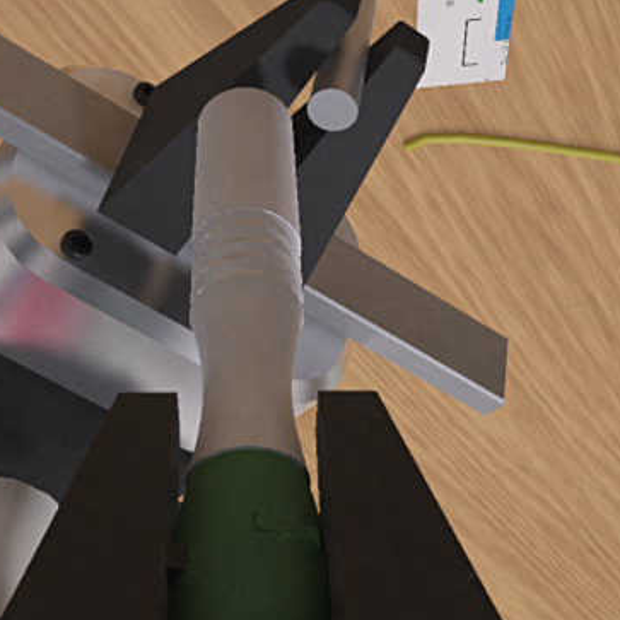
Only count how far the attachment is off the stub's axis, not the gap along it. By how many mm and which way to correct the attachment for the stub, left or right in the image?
10.5 mm right

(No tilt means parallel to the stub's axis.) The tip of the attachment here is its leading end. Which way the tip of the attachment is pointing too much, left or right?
It points too much to the left.

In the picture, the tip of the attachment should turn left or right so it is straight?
right

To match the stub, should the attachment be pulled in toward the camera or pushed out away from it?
Pulled in

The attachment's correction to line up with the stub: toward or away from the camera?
Toward

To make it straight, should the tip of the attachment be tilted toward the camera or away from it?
The tip should be tilted 4° toward the camera.

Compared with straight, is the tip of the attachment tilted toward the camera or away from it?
The tip is tilted 4° away from the camera.

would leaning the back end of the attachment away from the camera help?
yes
